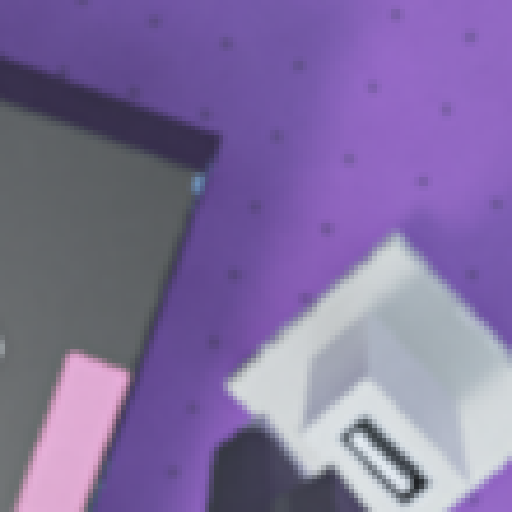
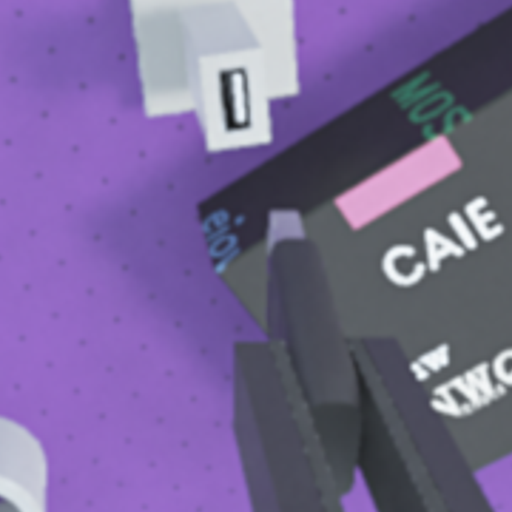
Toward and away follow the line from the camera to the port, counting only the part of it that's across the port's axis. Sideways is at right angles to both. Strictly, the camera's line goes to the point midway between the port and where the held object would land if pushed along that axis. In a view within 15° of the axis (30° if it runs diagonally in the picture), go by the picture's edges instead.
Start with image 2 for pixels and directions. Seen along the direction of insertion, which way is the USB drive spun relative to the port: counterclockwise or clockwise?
It's spun clockwise.
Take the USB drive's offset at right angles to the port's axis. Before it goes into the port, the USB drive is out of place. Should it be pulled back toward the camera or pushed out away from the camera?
Pulled back
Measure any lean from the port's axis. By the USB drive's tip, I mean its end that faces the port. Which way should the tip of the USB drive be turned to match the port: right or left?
Left
